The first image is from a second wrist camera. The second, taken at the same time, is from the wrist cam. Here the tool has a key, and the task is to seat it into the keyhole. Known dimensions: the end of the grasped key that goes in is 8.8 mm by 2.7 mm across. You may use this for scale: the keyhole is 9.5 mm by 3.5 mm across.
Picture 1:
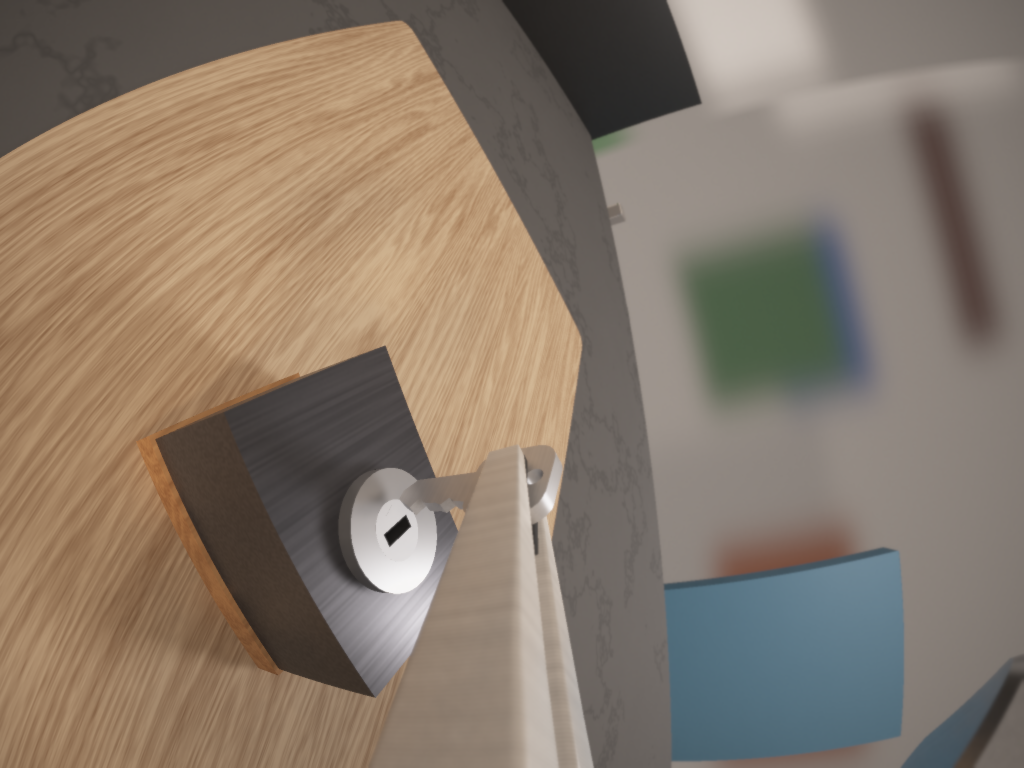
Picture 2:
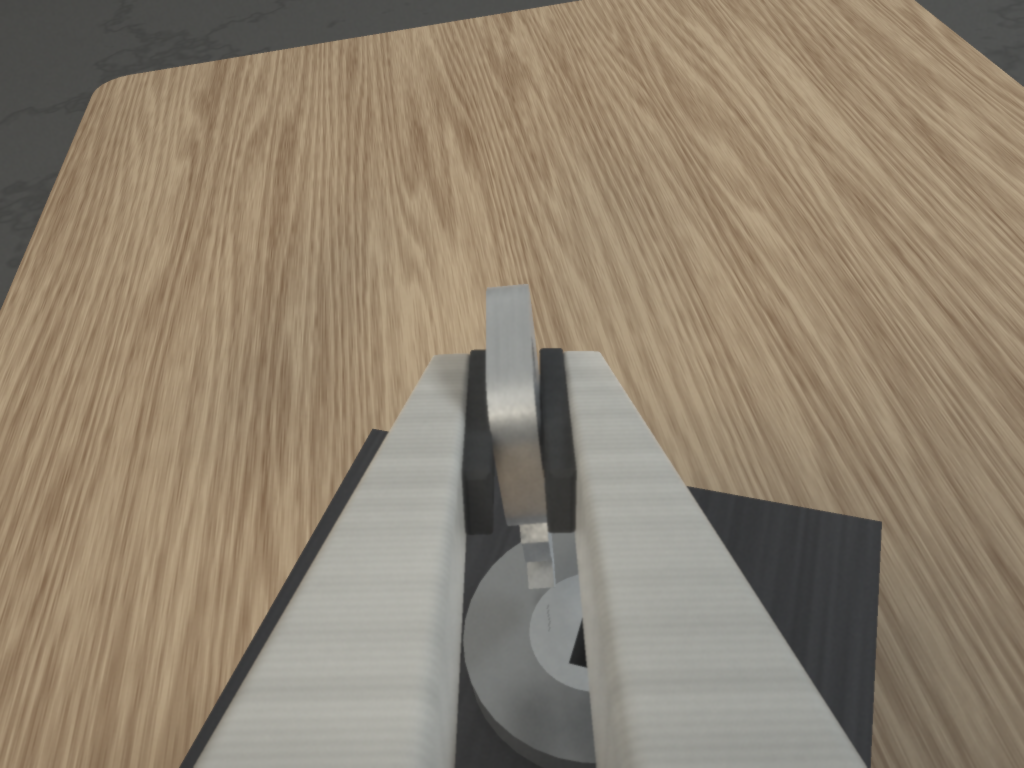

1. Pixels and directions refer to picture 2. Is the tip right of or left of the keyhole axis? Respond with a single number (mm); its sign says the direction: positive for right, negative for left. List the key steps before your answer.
Tip at (543, 578), keyhole at (594, 629)
Gap along the axis ≈ 3.5 mm
Pushed straight in, it lands at (545, 594)
Its miss has a component of 45.4 px left
Scale that way ≈ 8.74 px/mm
Offset = 45.4 / 8.74 = 5.2 mm
Answer: -5.2
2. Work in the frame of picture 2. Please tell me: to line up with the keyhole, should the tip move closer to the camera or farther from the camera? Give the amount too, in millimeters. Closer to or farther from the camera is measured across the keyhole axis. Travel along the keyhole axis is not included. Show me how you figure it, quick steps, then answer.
Picture 2: tip at (543, 578), keyhole at (594, 629)
Picture 1: tip at (404, 498), keyhole at (397, 530)
Let g be the gap along the axis, d the offset away from picture 2's camera, and s the offset to the right in picture 2
s ≈ -5.2 mm
In picture 2 it looks 5.9 mm out along the axis: 0.49 g + 0.87 d + 0.04 s = 5.9
In picture 1 it looks 2.0 mm out along the axis: 0.74 g + 0.43 d + 0.52 s = 2.0
Solving: g = 3.4 mm, d = 5.1 mm
Answer: 5.1 mm closer
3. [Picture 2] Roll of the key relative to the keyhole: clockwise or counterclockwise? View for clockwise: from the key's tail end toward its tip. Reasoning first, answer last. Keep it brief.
Across its tip, its midline runs from (531, 579) to (555, 577)
Matched to the keyhole, that would run from (531, 575) to (554, 580)
So it's rolled about 19° counterclockwise
Answer: Counterclockwise
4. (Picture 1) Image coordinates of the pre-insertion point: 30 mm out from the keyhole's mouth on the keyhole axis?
(509, 522)
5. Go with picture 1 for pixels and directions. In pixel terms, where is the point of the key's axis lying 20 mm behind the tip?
(476, 490)
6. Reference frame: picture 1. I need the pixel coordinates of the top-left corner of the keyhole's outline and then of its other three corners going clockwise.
(383, 534), (405, 514), (411, 526), (389, 547)
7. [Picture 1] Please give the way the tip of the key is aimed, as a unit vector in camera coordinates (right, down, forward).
[-0.87, 0.21, 0.44]
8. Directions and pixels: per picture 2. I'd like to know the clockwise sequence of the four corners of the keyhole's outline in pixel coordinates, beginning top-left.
(590, 590), (619, 596), (599, 671), (568, 663)
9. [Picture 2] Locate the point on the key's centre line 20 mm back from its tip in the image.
(527, 465)
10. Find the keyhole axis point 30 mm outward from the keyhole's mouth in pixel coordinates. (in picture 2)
(582, 455)
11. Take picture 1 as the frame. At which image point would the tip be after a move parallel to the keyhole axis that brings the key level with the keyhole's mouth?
(393, 500)
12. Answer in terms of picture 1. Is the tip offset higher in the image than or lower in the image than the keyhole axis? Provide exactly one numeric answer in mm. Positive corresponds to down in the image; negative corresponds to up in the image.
-7.3
